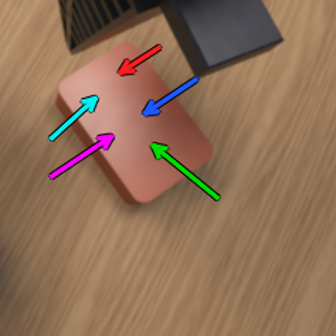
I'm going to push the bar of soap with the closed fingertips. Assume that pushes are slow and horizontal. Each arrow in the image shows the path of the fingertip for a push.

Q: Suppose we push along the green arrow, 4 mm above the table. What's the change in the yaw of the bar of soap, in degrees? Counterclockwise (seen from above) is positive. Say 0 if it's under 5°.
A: 0
